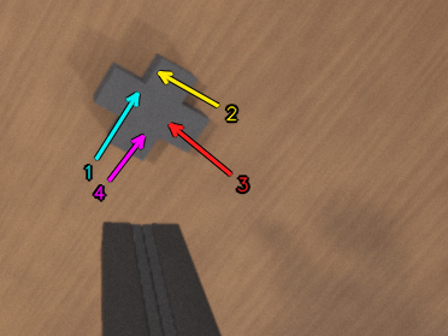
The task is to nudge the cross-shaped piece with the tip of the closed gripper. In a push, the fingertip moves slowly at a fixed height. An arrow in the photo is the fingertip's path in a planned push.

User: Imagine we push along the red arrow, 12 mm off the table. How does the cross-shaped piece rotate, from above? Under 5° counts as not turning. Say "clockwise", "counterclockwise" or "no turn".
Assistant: no turn
